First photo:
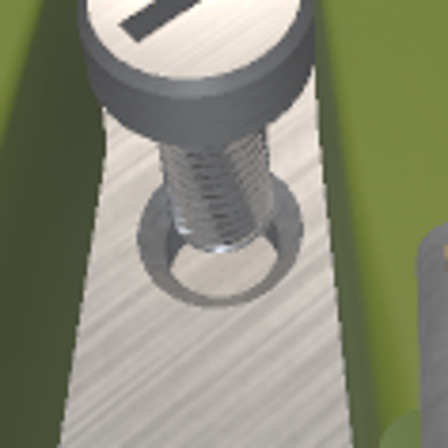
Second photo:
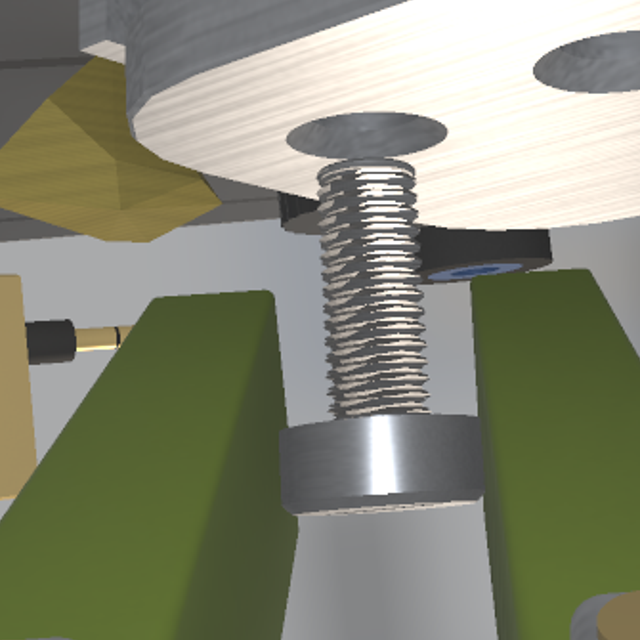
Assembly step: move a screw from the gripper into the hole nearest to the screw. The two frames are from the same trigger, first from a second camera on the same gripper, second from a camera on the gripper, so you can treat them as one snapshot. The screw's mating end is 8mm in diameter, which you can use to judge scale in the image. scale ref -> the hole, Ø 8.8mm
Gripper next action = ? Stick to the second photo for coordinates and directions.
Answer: It's lined up and straight, so push it straight in.
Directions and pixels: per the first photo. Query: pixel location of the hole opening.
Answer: (220, 230)
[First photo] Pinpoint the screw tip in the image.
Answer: (221, 208)
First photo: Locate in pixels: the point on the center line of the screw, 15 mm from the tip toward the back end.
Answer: (207, 91)
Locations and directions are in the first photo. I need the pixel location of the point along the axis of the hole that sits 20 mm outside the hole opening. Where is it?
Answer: (200, 74)
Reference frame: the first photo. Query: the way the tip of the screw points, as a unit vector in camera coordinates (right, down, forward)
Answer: [0.01, 0.70, 0.72]
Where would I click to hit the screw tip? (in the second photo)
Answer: (366, 170)
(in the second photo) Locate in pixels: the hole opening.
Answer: (367, 137)
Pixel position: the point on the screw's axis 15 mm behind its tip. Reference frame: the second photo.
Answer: (376, 361)
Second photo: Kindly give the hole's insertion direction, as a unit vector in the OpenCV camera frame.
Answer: [-0.08, -0.98, 0.20]
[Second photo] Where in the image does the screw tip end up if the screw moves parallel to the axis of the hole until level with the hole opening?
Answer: (364, 138)
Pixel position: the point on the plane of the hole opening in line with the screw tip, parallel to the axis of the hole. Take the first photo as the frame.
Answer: (223, 227)
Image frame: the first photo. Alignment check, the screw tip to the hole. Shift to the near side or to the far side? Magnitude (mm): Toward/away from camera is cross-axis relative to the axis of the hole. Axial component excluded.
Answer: 0 mm
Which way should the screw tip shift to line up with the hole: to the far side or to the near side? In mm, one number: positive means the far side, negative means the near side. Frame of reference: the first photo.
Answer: 0
